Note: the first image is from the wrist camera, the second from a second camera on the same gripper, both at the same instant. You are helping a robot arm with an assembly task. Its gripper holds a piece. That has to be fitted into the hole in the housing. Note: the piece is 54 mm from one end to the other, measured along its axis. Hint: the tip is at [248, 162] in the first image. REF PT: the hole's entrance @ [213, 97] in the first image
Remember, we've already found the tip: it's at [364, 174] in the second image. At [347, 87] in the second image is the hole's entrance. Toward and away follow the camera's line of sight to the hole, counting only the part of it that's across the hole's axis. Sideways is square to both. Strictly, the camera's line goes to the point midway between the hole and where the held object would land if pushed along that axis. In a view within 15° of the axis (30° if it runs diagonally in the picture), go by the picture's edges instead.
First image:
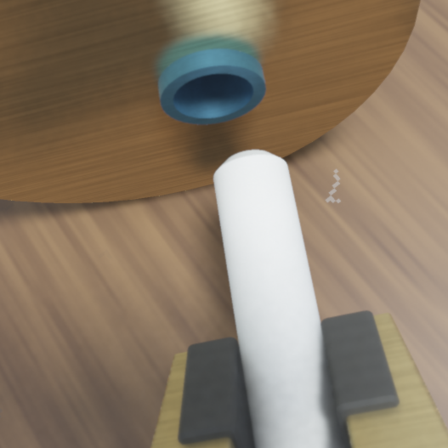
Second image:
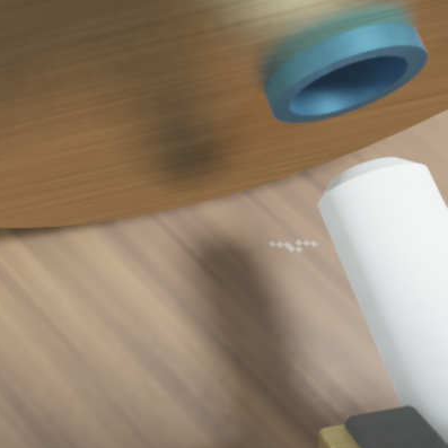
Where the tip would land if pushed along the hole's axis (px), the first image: [241, 121]
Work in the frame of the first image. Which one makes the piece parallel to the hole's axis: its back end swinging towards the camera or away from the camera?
Away
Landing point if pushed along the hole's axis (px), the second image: [341, 119]
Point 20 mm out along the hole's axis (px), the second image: [417, 249]
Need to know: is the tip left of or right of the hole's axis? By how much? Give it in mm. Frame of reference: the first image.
Right, 4 mm
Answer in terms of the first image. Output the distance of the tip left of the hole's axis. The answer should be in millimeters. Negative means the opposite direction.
-4
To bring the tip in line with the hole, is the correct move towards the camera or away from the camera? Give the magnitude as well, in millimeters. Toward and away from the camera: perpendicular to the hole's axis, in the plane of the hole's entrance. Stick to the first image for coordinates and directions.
Towards, 9 mm
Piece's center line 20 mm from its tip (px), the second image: [435, 331]
